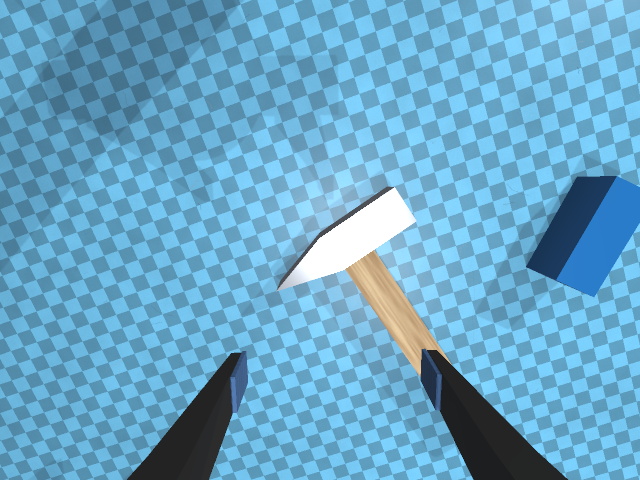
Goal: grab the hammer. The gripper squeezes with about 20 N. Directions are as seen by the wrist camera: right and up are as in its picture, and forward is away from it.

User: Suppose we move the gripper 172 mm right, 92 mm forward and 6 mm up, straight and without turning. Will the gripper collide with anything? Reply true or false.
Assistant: false

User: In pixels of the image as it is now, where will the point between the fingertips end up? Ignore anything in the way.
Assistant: [591, 305]

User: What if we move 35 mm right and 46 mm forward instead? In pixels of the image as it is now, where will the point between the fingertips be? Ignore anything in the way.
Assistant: [397, 333]

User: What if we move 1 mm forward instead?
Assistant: [334, 364]

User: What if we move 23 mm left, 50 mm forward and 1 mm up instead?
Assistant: [288, 329]

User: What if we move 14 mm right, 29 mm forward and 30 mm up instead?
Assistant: [361, 279]

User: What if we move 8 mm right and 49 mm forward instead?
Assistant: [346, 332]

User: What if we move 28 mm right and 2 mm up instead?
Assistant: [405, 360]

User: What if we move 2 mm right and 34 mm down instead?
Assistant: [338, 452]

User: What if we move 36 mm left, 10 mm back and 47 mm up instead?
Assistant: [236, 246]
